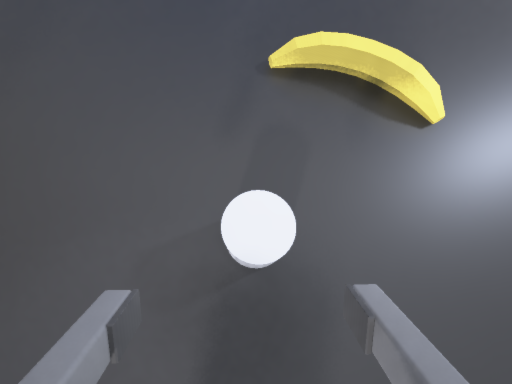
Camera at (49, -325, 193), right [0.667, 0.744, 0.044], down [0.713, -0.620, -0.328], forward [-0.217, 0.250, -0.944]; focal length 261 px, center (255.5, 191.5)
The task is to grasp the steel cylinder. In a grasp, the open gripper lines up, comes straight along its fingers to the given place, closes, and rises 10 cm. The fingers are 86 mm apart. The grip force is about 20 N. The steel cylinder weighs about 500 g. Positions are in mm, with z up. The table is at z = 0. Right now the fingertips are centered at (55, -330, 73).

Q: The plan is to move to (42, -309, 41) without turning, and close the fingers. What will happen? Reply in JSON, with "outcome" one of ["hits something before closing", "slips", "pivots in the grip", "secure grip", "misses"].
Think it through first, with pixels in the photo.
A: Open fingertips: (181, 254) and (332, 251)
Their height above the table: 41 mm
Way in: clear.
The fingers overlap it by 3 mm from their tips.
They meet a corner or a slope.
That's too steep for friction to hold.
Answer: {"outcome": "slips"}

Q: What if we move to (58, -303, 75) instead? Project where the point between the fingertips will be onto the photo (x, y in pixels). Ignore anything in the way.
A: (295, 265)

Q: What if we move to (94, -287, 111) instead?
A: (441, 313)

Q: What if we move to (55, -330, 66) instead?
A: (244, 301)

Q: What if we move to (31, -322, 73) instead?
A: (223, 246)
